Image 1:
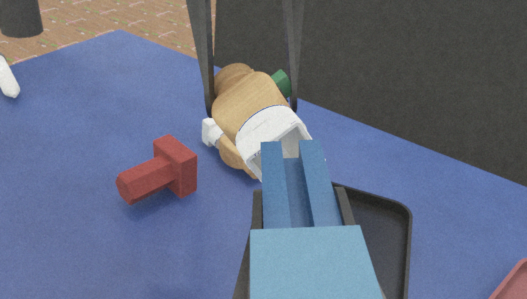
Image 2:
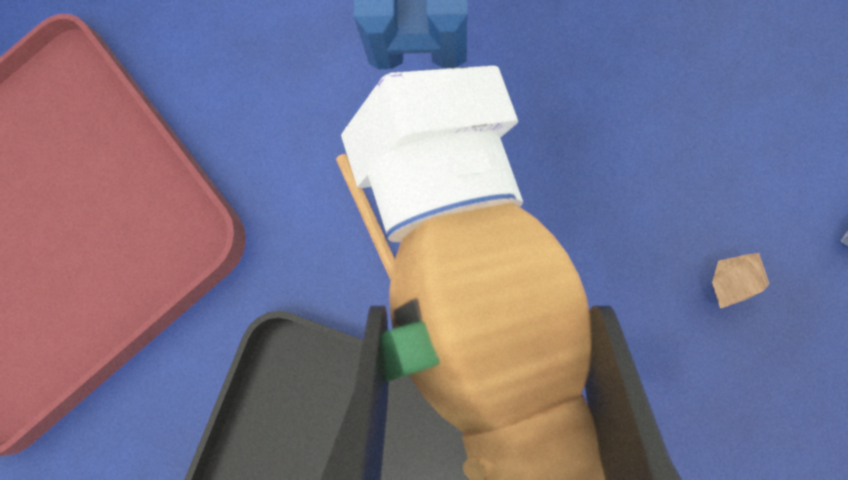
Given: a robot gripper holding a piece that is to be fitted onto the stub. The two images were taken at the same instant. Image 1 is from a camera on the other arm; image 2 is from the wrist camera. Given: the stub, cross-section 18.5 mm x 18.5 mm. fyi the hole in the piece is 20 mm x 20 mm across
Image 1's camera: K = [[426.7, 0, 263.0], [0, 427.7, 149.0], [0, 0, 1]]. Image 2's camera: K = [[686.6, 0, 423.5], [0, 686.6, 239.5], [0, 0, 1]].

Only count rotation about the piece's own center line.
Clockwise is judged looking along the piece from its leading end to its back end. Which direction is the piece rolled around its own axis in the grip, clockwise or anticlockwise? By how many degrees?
28° anticlockwise

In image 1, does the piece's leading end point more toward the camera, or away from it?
toward
